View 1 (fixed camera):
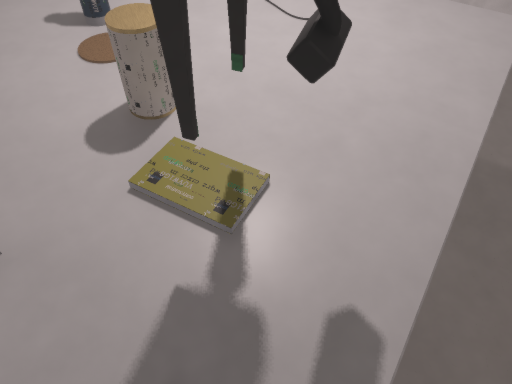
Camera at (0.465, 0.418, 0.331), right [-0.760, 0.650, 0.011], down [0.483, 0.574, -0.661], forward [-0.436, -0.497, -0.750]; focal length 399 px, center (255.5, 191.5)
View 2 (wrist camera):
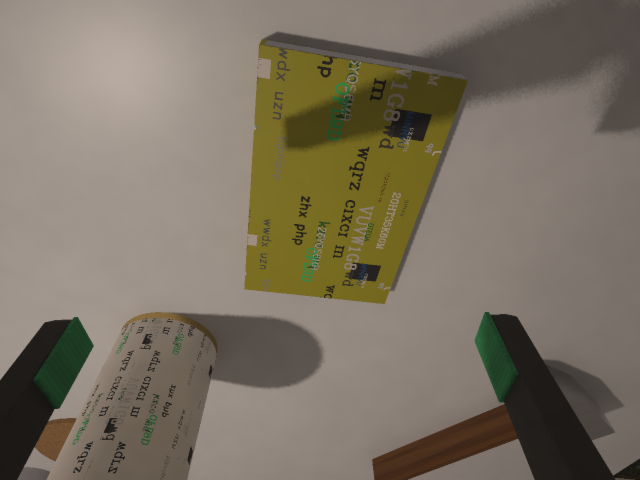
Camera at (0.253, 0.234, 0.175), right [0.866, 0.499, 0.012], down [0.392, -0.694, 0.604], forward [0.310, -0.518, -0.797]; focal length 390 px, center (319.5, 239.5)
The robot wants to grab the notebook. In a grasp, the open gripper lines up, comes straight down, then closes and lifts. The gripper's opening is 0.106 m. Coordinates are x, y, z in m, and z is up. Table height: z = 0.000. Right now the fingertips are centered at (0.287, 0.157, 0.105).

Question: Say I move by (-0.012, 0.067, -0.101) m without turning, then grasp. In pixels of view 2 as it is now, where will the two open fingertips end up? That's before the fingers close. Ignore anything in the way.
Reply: (212, 8) and (491, 6)

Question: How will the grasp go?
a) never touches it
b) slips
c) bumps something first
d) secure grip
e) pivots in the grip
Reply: a
